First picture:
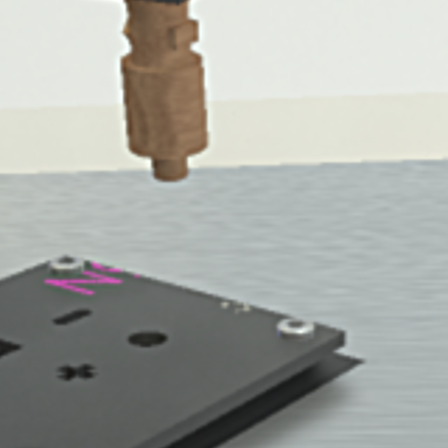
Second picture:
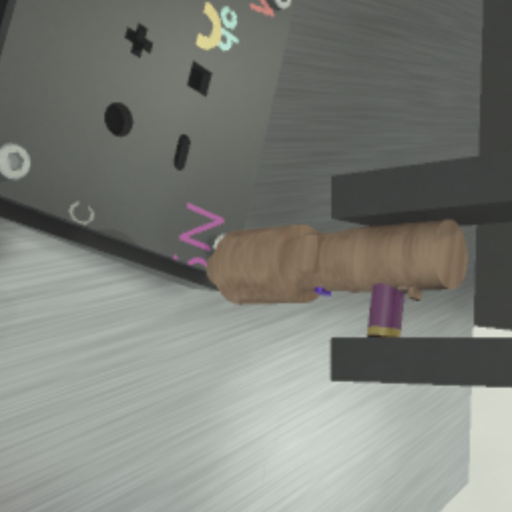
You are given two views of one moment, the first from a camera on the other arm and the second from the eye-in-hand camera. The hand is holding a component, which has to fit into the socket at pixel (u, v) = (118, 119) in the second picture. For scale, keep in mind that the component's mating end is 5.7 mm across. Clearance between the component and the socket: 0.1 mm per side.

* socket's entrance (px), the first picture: (147, 338)
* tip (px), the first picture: (170, 175)
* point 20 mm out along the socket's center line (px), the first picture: (143, 213)
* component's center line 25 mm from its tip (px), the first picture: (159, 26)
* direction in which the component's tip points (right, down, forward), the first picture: [-0.04, 0.89, 0.45]
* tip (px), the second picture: (217, 269)
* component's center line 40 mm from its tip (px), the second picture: (412, 256)
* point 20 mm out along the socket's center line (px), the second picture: (198, 113)
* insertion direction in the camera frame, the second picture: [-0.84, -0.08, 0.53]
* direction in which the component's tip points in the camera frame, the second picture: [-0.84, 0.02, 0.53]
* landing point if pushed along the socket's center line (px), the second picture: (150, 264)
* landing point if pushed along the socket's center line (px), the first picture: (173, 276)
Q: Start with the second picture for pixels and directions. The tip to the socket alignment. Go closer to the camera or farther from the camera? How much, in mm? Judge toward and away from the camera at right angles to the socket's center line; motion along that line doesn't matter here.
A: closer, 5.5 mm
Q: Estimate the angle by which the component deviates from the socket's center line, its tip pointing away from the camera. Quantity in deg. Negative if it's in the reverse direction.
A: -0.7
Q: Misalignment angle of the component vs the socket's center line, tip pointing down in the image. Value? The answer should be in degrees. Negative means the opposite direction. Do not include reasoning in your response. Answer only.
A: +5.5
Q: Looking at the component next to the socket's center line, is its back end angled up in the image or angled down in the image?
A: up
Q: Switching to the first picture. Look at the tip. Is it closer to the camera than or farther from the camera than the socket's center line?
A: farther
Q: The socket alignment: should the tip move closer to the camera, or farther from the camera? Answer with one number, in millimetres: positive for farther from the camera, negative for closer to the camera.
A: -26.1
